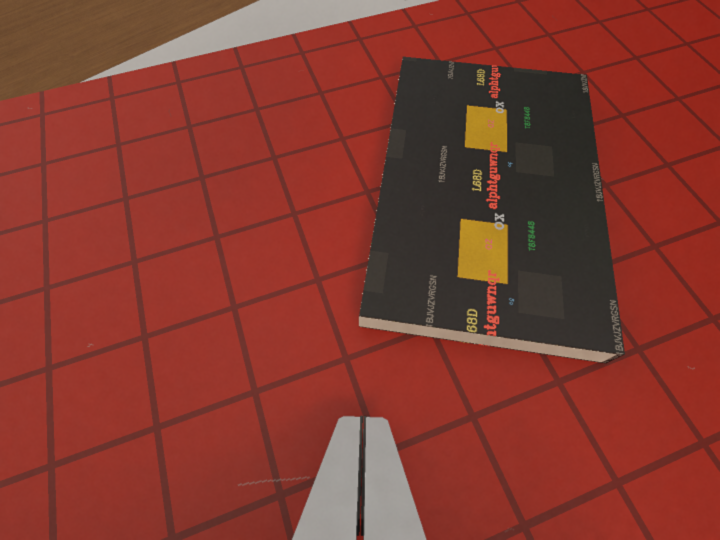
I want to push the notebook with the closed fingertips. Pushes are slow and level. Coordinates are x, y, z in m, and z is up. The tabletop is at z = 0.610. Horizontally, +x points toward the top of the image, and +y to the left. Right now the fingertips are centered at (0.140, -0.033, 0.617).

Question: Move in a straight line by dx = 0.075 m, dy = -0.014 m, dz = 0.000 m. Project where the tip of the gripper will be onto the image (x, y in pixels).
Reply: (399, 218)

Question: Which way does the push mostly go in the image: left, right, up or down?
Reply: up

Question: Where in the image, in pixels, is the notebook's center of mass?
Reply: (487, 184)

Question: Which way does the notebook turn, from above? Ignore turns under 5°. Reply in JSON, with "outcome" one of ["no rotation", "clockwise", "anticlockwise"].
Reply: {"outcome": "clockwise"}
